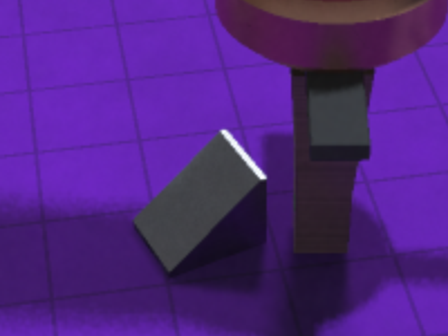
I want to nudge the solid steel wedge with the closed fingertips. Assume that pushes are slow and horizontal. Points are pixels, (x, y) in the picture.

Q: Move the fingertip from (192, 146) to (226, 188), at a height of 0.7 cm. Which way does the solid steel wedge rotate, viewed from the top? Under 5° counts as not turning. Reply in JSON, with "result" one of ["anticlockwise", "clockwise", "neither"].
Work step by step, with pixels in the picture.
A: In the picture, it goes mostly down.
The center of mass is at (211, 207). Projected to the push's height, it's at (211, 214).
The push's line passes right of the center of mass.
Pushing down, right of the center of mass, turns it clockwise.
Answer: {"result": "clockwise"}
